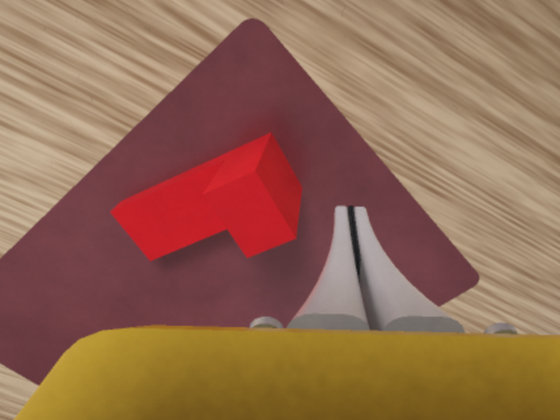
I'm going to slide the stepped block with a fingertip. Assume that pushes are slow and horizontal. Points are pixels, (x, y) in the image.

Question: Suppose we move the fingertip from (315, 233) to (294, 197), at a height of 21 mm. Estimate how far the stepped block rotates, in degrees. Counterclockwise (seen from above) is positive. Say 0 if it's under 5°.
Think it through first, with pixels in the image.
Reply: In the image, it goes mostly up.
The center of mass is at (228, 198).
The push's line passes right of the center of mass.
Pushing up, right of the center of mass, turns it counterclockwise.
Answer: 13
